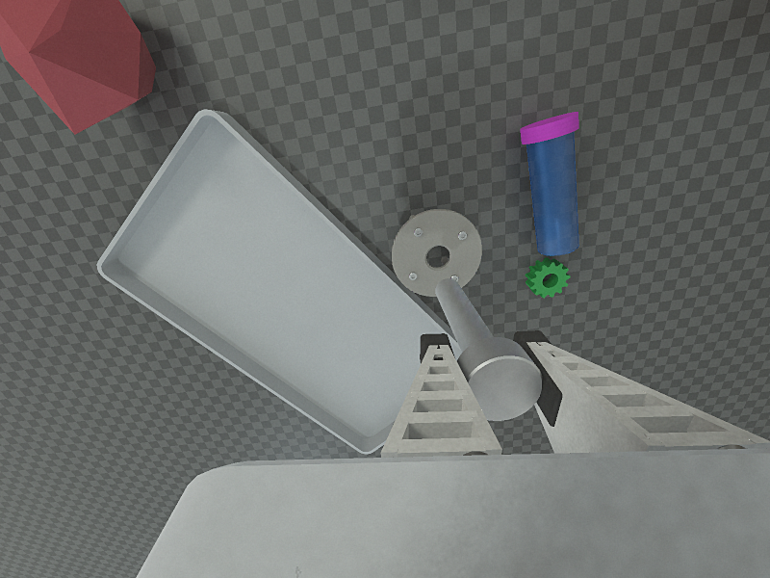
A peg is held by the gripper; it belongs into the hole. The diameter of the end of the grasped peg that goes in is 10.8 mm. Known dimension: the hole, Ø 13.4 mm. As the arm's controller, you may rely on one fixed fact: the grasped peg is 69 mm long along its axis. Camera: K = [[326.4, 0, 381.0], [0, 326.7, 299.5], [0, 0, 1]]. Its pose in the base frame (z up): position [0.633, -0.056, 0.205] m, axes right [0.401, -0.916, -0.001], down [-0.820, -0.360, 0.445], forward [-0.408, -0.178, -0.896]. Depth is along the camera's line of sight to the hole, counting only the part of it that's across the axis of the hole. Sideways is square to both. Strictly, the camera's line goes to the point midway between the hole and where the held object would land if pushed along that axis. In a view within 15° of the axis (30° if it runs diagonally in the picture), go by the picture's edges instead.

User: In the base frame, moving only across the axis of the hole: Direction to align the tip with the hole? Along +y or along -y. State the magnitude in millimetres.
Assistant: -y, 2 mm
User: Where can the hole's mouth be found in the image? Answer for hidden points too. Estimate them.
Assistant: (438, 257)
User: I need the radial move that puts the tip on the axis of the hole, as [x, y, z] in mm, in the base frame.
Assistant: [1.4, -2.3, 0.0]
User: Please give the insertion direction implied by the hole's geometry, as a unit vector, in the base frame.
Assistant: [0.00, 0.00, -1.00]
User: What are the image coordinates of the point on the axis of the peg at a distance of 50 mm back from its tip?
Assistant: (481, 351)
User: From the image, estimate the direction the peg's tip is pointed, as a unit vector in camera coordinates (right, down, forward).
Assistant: [-0.02, -0.40, 0.92]
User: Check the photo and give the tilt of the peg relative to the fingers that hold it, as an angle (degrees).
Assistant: 3°
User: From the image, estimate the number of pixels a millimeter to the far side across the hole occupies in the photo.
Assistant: 1.7
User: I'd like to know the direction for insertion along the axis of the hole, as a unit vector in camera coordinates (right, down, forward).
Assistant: [0.00, -0.44, 0.90]
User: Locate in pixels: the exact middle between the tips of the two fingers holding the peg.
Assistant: (479, 346)
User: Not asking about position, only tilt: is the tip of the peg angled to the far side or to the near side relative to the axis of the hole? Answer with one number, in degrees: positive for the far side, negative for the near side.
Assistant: 2
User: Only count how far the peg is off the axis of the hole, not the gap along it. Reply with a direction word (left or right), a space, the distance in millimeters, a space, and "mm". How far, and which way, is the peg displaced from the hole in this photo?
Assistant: left 3 mm
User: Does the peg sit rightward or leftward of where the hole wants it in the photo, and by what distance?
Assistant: Leftward, 3 mm
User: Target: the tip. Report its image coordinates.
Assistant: (447, 290)
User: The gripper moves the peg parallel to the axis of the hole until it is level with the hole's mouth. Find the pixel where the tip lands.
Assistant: (433, 258)
